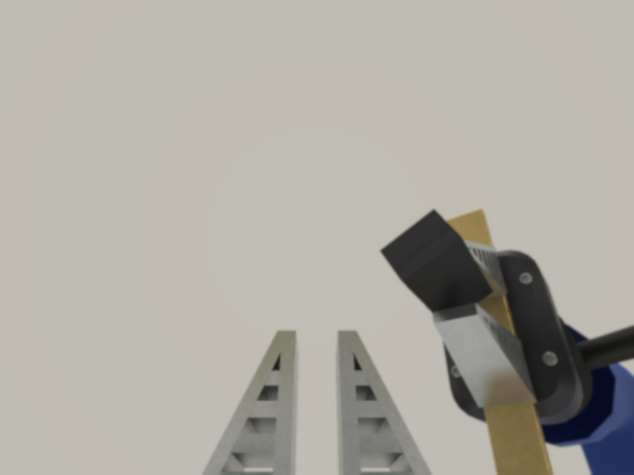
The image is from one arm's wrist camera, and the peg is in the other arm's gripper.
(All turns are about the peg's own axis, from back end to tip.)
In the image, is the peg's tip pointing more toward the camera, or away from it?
Toward
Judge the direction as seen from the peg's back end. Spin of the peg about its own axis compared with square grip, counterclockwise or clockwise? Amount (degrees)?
Clockwise, 26°
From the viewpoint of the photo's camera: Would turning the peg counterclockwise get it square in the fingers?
No
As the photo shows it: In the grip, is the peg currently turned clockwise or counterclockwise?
Counterclockwise
